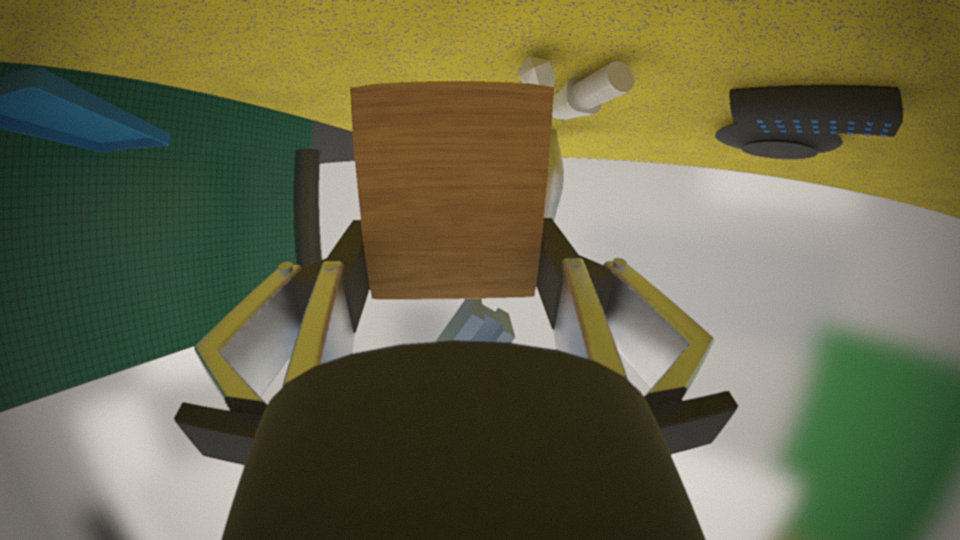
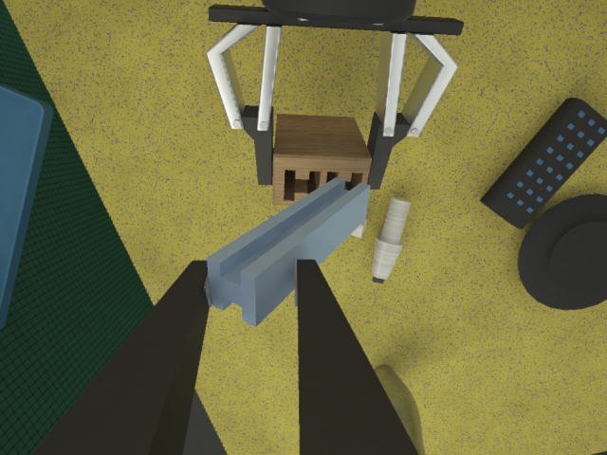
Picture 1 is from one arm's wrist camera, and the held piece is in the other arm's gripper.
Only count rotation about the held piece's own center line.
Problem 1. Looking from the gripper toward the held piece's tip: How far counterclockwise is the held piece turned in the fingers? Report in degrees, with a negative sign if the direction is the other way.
-3
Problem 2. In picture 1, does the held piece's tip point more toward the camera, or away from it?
Toward
